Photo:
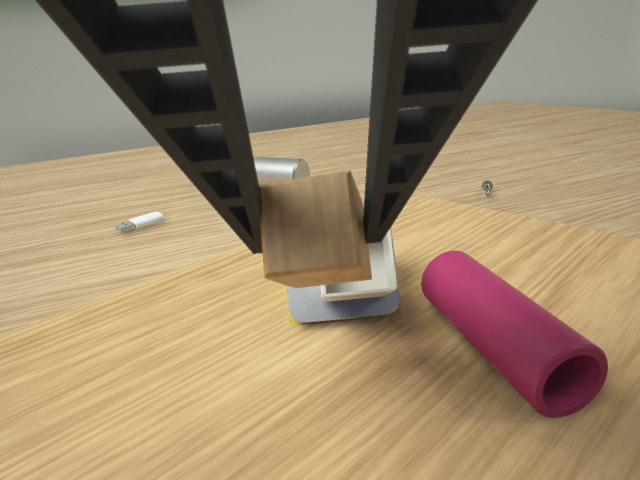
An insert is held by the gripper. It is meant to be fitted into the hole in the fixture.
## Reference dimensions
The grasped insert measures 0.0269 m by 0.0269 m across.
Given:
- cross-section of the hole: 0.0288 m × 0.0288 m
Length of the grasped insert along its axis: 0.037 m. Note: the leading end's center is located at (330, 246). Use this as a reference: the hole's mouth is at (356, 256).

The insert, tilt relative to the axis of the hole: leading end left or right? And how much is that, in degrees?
right, 12°
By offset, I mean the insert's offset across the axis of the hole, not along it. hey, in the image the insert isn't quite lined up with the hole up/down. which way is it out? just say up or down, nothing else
down
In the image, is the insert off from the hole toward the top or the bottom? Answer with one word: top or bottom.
bottom
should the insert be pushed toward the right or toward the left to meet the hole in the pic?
toward the right
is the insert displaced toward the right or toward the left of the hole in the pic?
toward the left
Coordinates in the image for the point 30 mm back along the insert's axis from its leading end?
(312, 228)
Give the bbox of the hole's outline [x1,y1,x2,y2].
[319, 221, 394, 293]
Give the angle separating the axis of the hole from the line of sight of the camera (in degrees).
10°
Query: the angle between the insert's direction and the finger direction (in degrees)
26°
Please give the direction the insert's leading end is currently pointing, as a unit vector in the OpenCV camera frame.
[0.19, 0.18, 0.96]
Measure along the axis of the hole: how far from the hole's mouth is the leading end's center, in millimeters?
Hard to tell from nearly end-on: roughly 30 to 50 mm. A side view would help.
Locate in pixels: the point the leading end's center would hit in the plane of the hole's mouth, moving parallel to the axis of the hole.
(327, 260)
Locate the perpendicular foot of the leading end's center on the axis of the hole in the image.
(365, 242)
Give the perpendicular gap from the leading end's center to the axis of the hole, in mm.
13 mm
